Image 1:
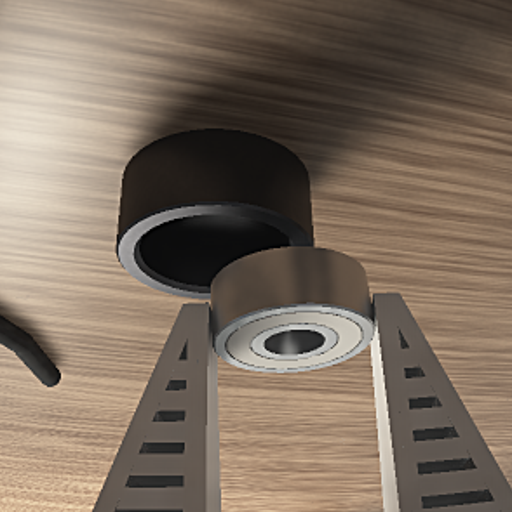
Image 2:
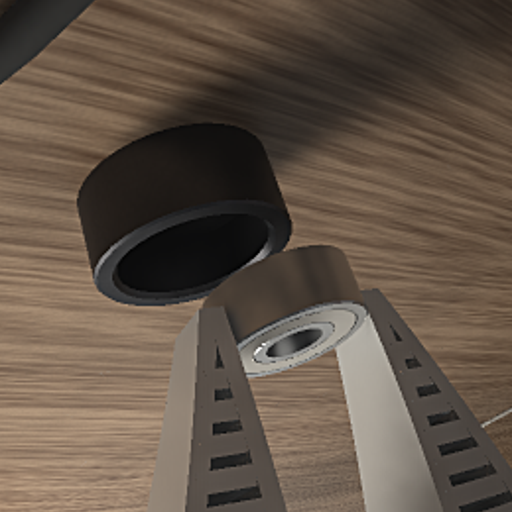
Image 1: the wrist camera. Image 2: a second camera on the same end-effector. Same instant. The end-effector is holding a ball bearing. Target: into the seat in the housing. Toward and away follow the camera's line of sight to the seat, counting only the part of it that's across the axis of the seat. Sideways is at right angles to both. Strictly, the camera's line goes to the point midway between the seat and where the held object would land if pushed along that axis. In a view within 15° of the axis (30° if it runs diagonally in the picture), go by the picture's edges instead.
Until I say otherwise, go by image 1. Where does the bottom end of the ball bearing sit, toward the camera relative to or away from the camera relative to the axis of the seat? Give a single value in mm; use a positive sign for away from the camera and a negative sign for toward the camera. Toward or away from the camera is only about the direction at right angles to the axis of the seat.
-2

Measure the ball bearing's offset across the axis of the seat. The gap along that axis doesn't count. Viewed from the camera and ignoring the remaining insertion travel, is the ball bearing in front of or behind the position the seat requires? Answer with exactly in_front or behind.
in_front

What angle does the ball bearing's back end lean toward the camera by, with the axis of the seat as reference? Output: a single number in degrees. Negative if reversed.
2

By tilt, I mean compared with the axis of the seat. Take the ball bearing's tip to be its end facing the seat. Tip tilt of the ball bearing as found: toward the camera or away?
As found, the tip is tilted 2° away from the camera.

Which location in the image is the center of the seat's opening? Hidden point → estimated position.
[215, 257]

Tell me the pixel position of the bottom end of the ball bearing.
[289, 287]

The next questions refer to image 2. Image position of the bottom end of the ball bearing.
[274, 288]

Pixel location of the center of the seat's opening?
[195, 260]

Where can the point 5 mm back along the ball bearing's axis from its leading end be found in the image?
[285, 318]

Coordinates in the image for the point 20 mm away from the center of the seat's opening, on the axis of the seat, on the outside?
[228, 388]

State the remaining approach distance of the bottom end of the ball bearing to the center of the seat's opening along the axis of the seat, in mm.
6 mm

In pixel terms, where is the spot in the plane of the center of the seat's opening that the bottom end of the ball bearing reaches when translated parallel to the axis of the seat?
[262, 251]

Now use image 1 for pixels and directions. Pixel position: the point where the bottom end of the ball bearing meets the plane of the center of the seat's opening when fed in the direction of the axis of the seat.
[287, 251]
